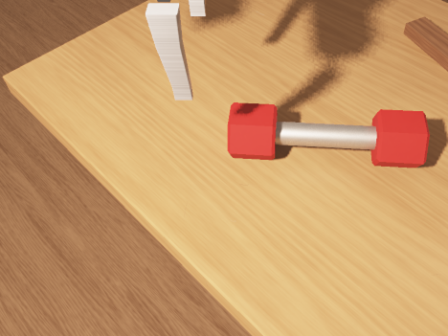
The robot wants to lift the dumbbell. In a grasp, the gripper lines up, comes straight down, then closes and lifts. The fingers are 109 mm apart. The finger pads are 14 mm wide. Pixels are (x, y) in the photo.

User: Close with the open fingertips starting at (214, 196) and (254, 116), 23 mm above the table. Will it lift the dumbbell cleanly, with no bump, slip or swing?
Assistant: No
